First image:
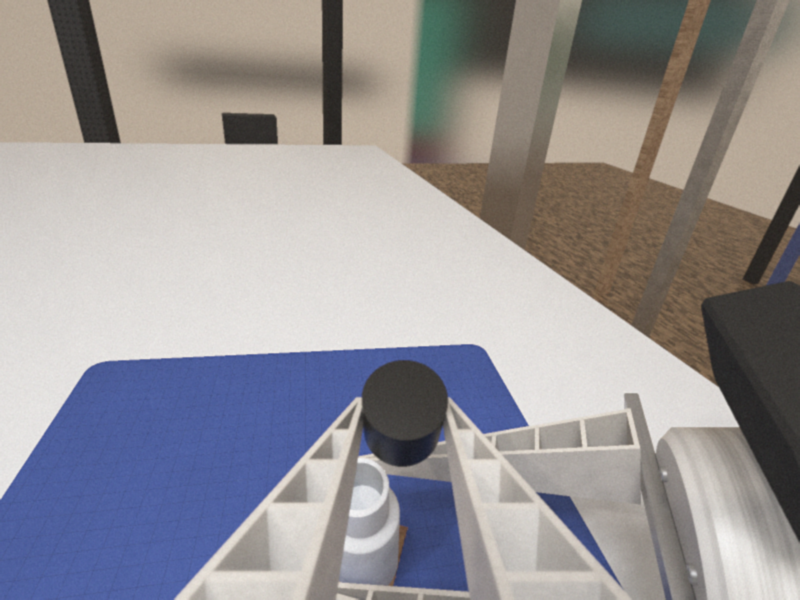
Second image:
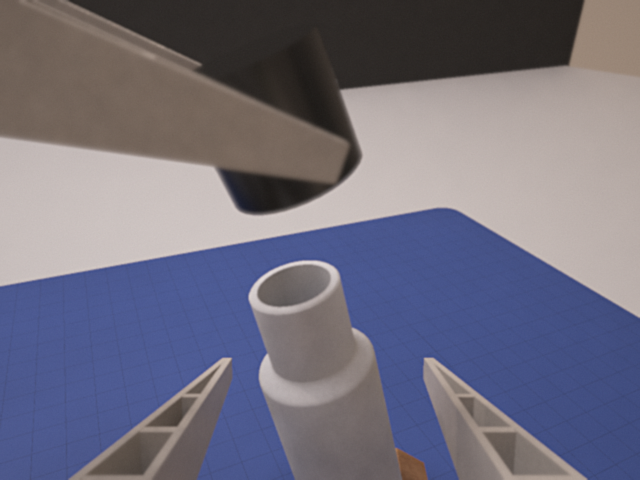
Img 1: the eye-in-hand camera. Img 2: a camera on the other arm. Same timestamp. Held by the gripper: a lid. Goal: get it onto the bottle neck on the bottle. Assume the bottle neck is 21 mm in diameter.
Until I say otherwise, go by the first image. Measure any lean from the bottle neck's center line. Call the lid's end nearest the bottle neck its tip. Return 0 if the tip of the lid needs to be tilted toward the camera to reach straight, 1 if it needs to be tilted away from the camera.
0
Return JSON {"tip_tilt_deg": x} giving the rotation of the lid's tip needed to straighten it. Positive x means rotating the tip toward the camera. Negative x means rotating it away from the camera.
{"tip_tilt_deg": 9}
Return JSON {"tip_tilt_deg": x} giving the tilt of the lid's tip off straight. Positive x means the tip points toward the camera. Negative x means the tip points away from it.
{"tip_tilt_deg": -9}
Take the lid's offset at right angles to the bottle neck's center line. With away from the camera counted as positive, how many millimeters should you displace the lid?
-4 mm
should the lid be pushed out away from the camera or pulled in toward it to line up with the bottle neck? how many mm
pulled in toward the camera, 4 mm
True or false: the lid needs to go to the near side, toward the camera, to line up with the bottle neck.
True
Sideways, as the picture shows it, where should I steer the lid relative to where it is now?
Further left
